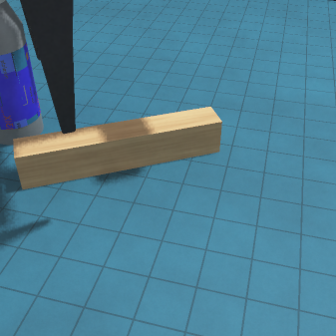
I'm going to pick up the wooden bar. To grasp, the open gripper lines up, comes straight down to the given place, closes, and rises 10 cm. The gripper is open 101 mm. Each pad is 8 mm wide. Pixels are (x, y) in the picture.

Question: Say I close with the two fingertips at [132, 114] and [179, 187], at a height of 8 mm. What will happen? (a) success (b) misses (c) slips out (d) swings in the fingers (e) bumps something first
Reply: a
